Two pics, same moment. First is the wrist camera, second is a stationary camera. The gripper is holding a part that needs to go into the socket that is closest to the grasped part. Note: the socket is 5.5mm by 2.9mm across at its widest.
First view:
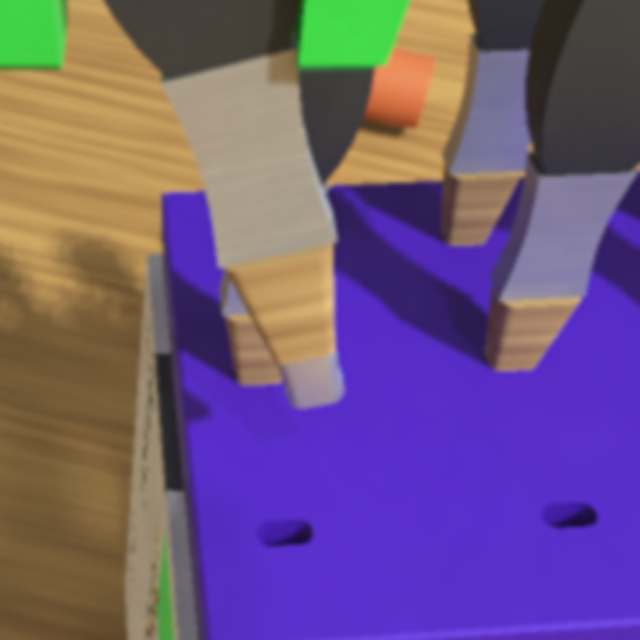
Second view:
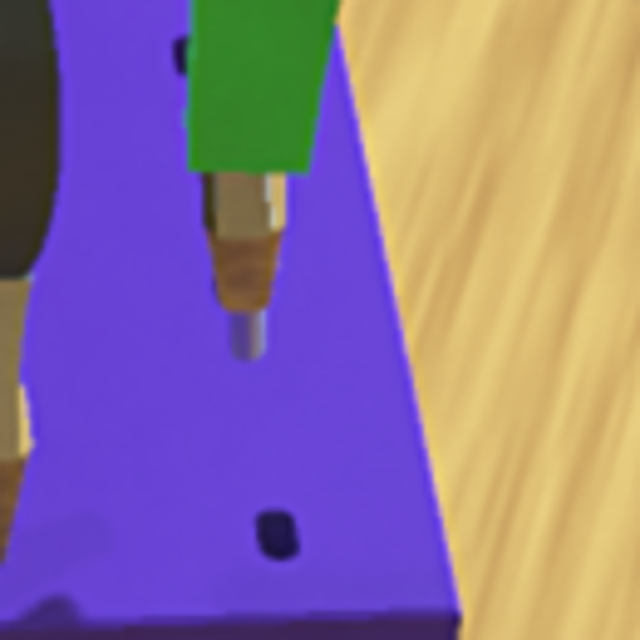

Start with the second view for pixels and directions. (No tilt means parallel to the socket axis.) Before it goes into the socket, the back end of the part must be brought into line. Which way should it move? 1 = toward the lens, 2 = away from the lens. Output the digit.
2
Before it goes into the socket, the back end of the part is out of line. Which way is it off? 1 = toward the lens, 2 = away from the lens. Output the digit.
1
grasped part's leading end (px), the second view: [245, 333]
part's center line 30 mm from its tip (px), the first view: [233, 78]
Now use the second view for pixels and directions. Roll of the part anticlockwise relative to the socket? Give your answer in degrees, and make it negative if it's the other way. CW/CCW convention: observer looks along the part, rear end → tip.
-4
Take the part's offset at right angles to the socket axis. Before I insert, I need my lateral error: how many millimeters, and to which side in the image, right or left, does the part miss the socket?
3.4 mm, left
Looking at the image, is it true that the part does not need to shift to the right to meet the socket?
No
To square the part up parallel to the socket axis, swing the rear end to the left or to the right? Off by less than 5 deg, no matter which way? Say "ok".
ok
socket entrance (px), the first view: [284, 532]
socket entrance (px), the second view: [277, 534]
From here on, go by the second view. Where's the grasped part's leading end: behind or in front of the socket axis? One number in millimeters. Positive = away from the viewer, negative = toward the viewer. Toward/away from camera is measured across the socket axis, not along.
1.3
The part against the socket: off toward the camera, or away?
away
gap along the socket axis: 16.1 mm
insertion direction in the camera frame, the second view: [-0.10, 0.84, 0.53]
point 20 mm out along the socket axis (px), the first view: [304, 395]
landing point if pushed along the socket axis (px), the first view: [299, 504]
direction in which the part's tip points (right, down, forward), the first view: [0.27, 0.68, 0.68]
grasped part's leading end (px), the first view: [316, 397]
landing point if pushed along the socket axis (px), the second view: [229, 518]
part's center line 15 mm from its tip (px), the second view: [243, 199]
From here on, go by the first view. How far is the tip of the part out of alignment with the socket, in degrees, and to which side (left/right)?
16 degrees, right
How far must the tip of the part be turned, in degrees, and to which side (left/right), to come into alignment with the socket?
16 degrees, left
